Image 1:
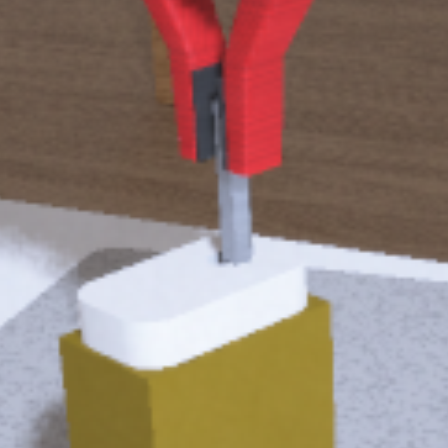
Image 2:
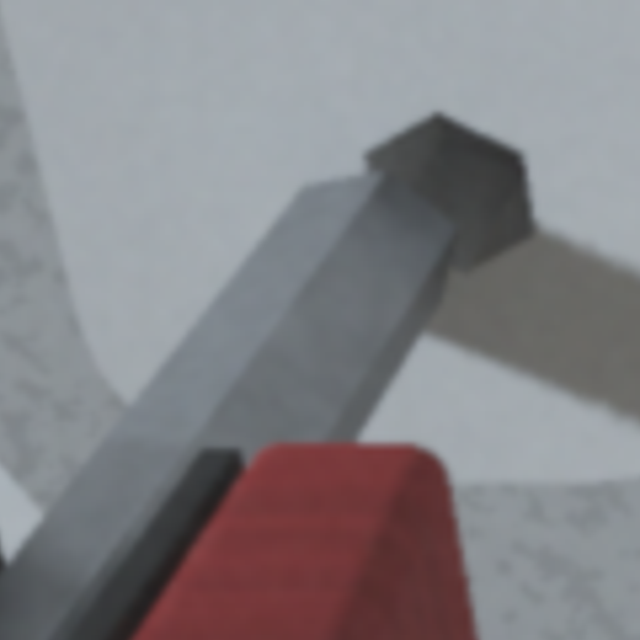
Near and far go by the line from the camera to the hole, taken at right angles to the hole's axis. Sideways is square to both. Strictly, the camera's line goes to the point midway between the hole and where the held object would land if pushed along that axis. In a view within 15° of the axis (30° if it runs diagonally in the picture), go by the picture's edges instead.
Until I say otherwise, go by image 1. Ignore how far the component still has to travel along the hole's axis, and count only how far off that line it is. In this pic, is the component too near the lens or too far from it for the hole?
Too near
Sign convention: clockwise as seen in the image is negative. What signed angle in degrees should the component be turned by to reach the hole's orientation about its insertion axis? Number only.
18
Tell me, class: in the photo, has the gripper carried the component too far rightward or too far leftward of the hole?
It has carried it too far rightward.
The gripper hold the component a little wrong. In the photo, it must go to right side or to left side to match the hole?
Left side
